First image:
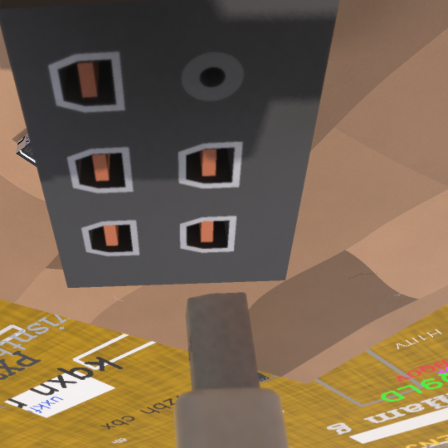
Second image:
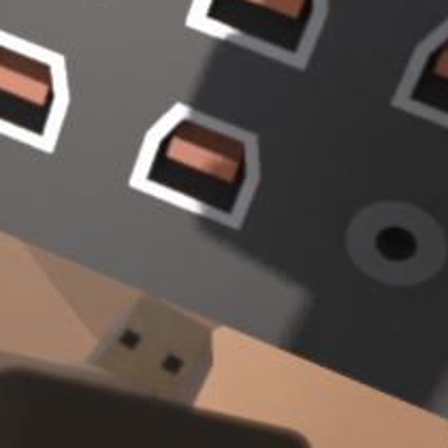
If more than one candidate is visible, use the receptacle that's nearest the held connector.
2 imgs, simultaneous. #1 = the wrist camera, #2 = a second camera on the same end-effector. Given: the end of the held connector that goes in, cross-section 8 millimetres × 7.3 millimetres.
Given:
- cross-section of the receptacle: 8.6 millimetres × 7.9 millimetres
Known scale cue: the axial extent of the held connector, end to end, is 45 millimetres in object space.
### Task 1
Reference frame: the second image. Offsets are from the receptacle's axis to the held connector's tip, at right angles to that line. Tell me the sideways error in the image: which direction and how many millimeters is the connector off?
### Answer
Right, 3 mm
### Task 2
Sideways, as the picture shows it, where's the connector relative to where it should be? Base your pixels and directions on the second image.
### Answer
Too far right
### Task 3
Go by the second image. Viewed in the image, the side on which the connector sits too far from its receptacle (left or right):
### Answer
Right
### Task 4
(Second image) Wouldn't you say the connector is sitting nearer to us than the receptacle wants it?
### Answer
Yes
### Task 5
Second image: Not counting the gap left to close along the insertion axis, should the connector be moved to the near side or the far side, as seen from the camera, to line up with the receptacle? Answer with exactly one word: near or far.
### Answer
far
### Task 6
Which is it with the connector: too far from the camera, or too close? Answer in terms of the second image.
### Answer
Too close to the camera, 2 mm.
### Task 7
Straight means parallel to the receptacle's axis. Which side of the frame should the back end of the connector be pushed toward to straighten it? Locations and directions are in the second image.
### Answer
Right
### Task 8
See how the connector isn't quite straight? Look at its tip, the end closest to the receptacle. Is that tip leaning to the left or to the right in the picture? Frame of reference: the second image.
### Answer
Right
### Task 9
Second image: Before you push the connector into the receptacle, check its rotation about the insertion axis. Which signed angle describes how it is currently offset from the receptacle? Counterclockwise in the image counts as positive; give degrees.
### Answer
-2°
